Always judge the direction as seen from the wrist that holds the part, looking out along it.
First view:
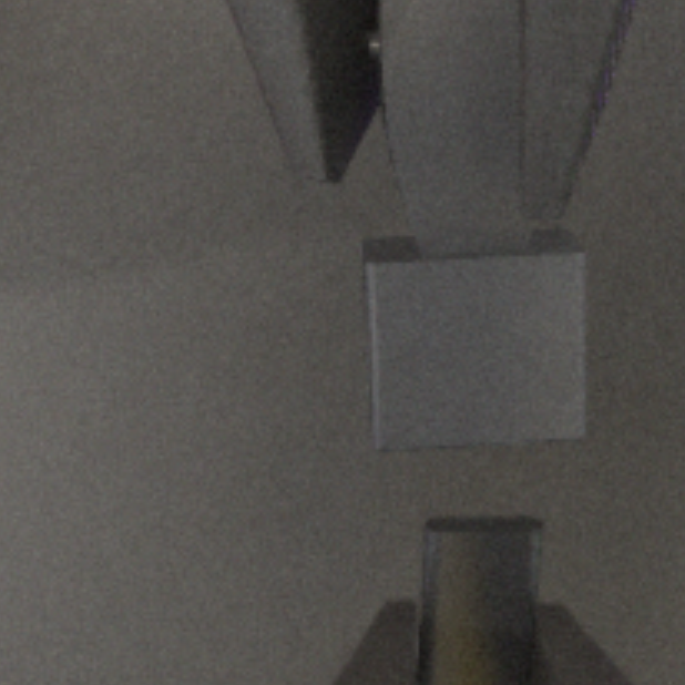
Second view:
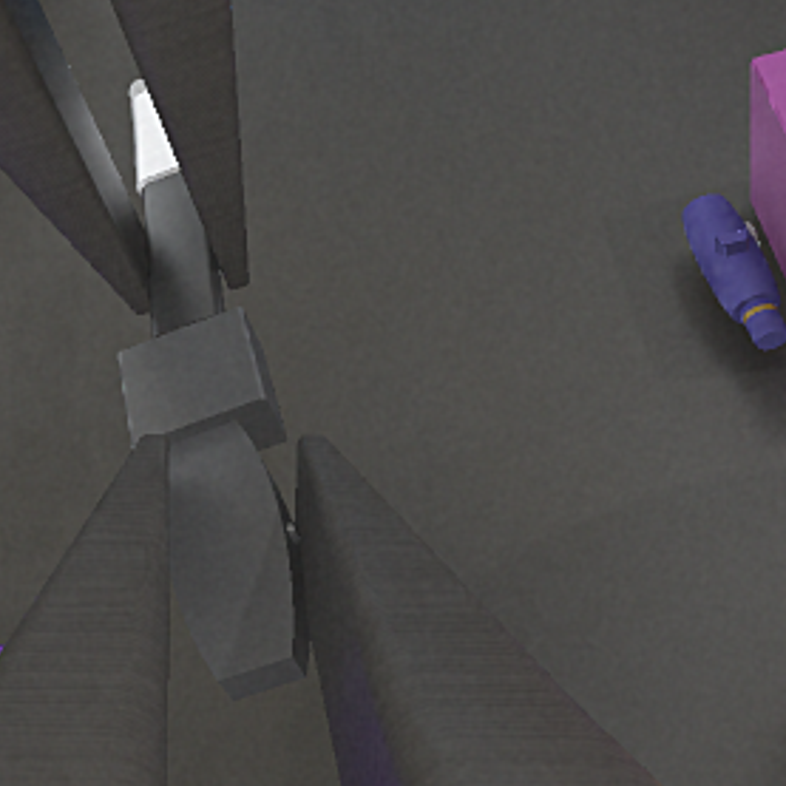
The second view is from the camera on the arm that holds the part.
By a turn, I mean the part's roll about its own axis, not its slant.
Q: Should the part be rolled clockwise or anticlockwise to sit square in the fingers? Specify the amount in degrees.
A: clockwise, 21°
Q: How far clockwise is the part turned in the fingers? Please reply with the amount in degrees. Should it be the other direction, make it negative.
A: -21
